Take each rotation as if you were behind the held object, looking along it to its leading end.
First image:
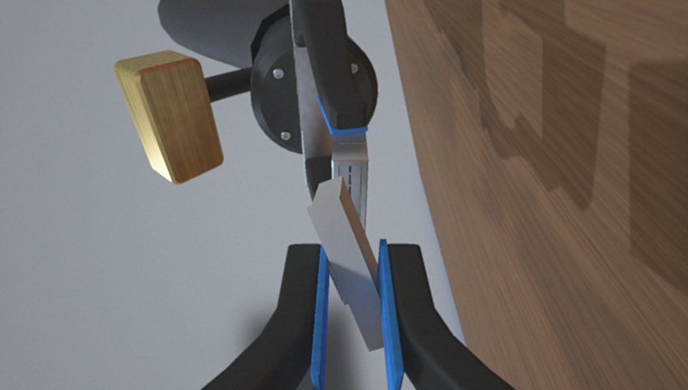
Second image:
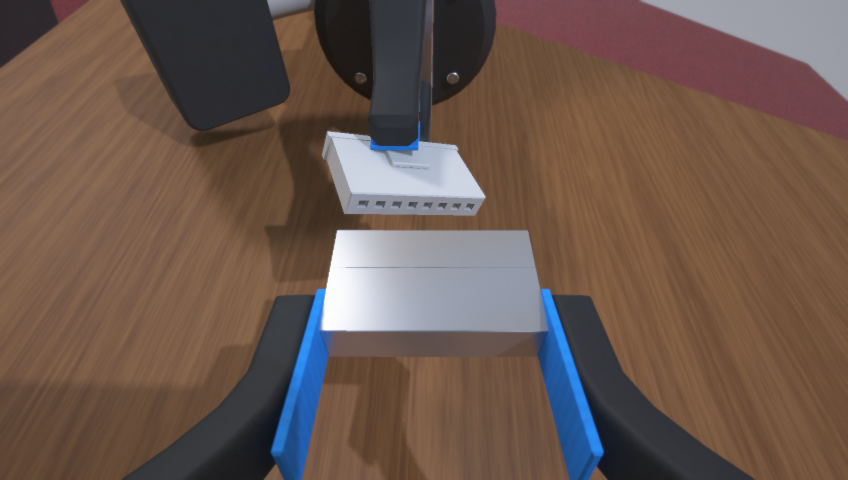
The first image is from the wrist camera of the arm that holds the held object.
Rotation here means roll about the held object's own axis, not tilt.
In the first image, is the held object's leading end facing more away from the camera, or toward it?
away
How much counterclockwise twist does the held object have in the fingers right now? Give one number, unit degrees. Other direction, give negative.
21
